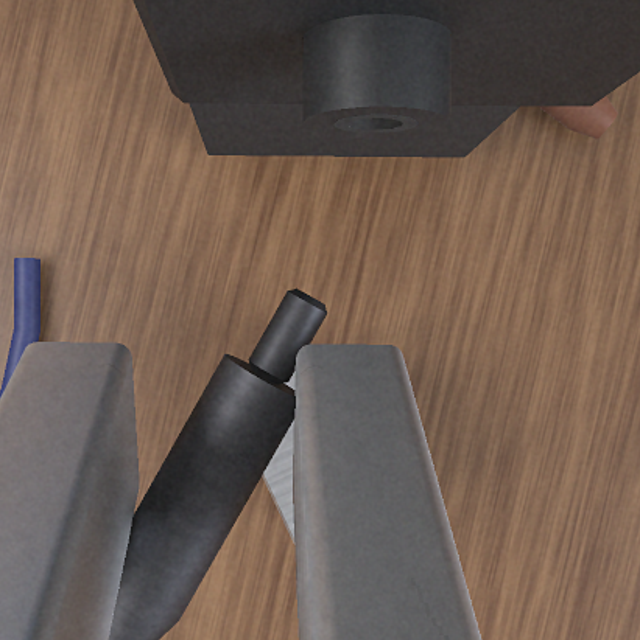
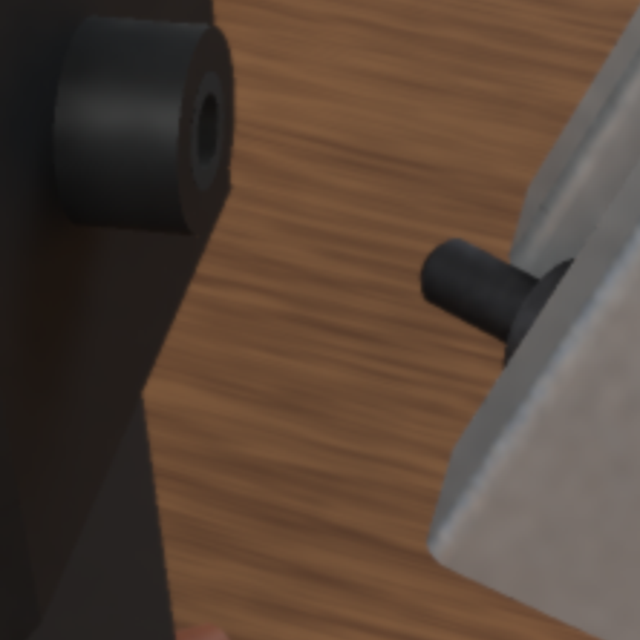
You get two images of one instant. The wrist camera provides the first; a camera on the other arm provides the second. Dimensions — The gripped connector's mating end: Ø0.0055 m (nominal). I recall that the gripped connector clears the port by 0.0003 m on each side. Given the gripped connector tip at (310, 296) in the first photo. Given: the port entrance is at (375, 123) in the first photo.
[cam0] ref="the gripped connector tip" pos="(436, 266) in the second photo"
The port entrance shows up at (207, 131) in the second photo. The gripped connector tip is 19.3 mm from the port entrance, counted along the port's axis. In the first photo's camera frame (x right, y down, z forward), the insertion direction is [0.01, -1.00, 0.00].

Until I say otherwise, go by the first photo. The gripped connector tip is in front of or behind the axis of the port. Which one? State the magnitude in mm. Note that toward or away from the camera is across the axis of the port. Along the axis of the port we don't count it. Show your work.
The first photo: tip at (310, 296), port at (375, 123)
The second photo: tip at (436, 266), port at (207, 131)
Let g be the gap along the axis, d the offset away from the first photo's camera, and s the offset to the right in the first photo
s ≈ -7.3 mm
In the first photo it looks 19.9 mm out along the axis: 0.98 g + 0.21 d + 0.01 s = 19.9
In the second photo it looks 8.8 mm across the axis (down is positive): 0.77 d - 0.64 s = 8.8
Solving: g = 19.2 mm, d = 5.4 mm
So: Behind, 5.4 mm

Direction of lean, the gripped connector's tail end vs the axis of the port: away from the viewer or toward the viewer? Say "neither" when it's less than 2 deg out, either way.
neither

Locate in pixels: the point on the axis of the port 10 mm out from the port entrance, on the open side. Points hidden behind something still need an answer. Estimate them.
(375, 212)

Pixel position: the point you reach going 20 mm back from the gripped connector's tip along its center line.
(228, 441)

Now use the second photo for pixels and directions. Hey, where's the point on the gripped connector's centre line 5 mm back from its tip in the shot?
(487, 292)

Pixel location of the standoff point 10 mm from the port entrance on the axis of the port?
(333, 141)

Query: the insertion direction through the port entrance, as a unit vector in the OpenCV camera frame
[-0.99, -0.09, 0.13]

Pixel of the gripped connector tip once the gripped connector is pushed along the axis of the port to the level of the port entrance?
(190, 243)

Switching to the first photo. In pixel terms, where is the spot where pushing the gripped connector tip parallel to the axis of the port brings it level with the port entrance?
(312, 134)

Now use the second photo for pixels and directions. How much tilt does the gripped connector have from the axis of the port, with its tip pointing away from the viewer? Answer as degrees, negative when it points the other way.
22

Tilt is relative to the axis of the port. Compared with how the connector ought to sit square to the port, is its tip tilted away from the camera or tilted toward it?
Away from the camera
